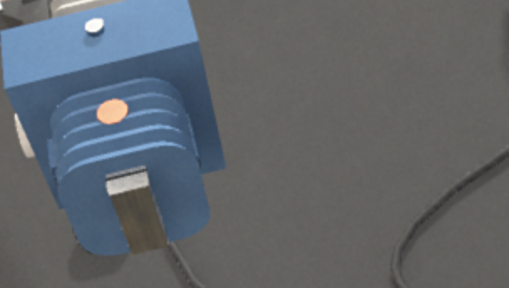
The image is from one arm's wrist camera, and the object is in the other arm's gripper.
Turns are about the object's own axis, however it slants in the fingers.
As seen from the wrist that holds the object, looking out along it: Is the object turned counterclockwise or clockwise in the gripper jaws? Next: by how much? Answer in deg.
Counterclockwise, 7°
